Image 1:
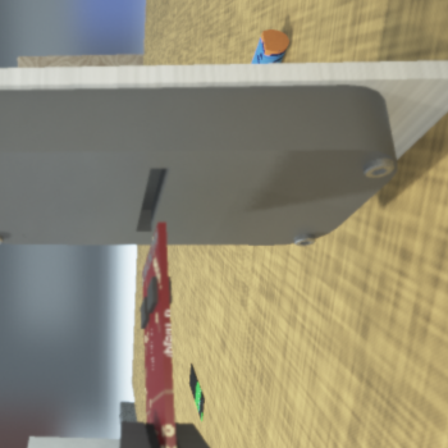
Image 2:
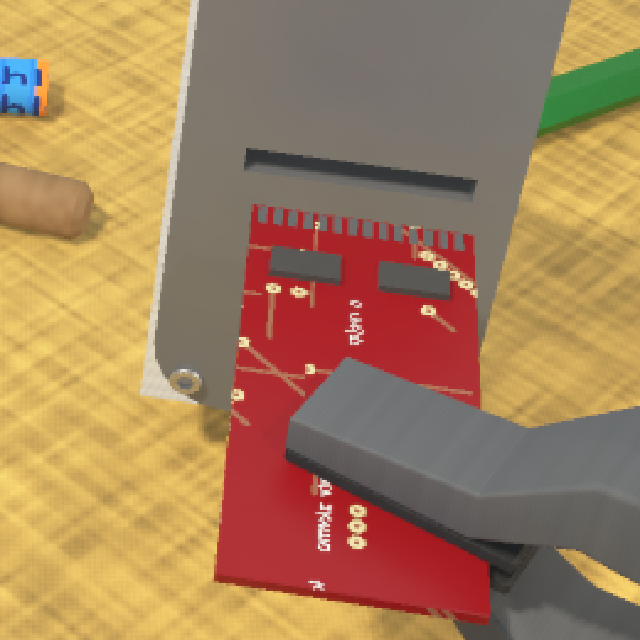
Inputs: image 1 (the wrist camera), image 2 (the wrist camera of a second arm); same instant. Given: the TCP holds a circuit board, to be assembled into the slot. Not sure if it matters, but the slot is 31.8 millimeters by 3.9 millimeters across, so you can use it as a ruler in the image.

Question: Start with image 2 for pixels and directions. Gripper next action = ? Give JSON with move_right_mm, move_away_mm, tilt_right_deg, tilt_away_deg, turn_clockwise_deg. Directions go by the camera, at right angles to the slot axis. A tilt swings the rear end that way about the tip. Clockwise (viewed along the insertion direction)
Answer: {"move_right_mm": -0.6, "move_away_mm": -0.1, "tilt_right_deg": 0, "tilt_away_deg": 0, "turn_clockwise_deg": 0}
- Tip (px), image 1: [152, 249]
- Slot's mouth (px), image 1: [151, 203]
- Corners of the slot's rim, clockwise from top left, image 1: [150, 168], [170, 168], [151, 231], [135, 231]
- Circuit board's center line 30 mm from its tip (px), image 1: [157, 388]
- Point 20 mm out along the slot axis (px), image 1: [153, 288]
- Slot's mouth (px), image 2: [358, 175]
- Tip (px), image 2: [361, 223]
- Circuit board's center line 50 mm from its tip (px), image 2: [354, 482]
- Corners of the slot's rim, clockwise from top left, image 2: [246, 147], [477, 179], [471, 202], [243, 170]
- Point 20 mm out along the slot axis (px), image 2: [356, 262]
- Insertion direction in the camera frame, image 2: [0.16, -0.57, 0.81]
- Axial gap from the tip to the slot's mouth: 11.3 mm
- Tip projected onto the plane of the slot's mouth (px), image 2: [363, 175]
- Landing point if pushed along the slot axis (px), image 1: [151, 202]
